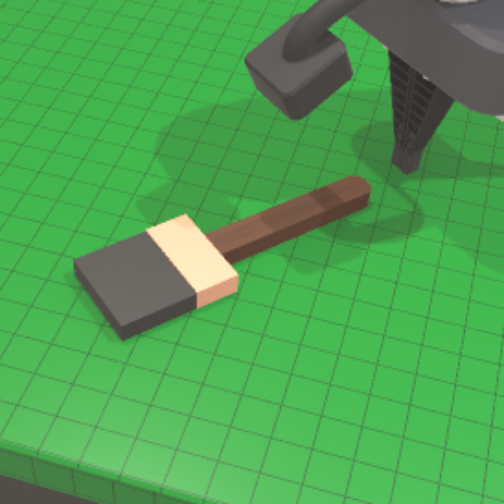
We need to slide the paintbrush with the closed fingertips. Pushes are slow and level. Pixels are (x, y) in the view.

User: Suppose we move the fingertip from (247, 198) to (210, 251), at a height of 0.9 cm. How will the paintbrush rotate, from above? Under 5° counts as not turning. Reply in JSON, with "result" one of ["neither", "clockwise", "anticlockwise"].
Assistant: {"result": "clockwise"}
